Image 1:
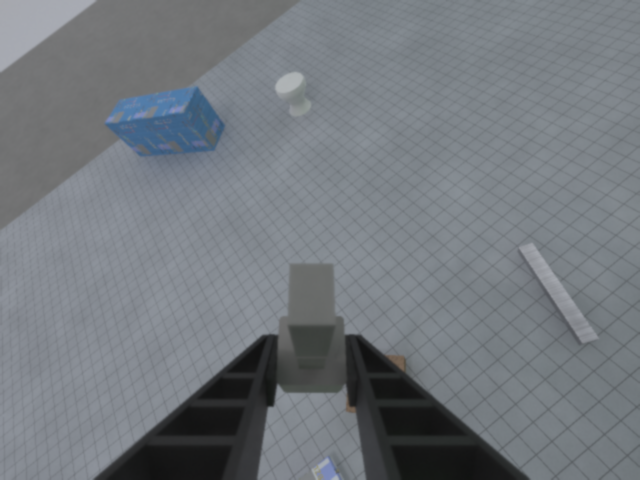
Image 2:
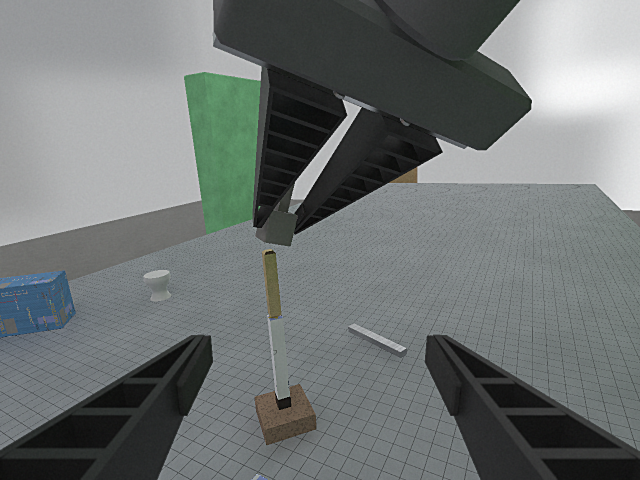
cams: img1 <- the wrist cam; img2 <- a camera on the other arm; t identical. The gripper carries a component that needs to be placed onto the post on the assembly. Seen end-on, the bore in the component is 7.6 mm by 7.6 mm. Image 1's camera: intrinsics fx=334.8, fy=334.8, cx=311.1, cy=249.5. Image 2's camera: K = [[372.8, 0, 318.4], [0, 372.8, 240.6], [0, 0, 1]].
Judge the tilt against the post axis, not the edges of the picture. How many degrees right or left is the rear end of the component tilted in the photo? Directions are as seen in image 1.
19° right.
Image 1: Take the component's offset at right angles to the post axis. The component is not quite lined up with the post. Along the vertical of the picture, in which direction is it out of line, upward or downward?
Downward
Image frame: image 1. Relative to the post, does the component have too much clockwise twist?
No.
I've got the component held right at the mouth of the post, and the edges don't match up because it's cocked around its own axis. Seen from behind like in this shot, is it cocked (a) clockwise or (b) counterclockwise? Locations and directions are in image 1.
b
